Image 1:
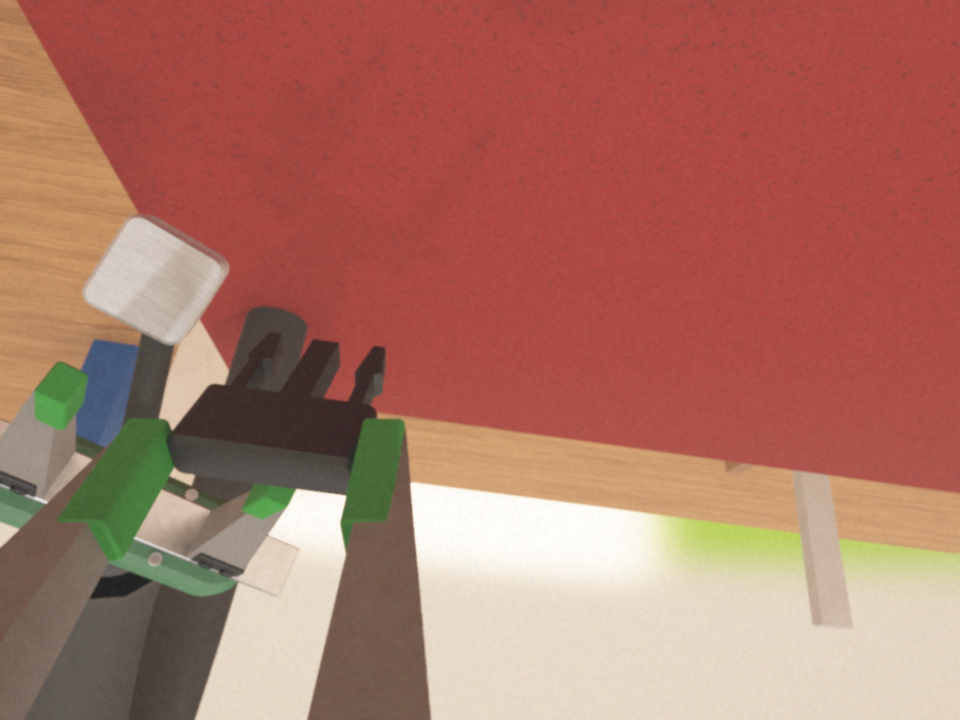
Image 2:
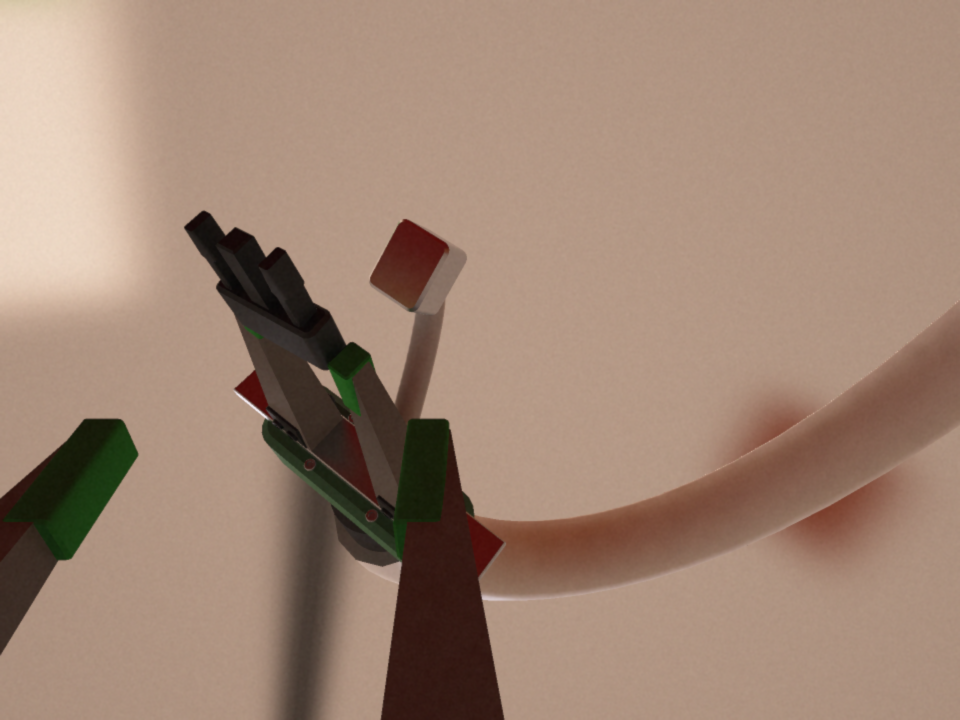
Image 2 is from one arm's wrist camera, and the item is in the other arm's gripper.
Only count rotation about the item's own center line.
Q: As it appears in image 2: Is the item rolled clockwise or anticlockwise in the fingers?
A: anticlockwise
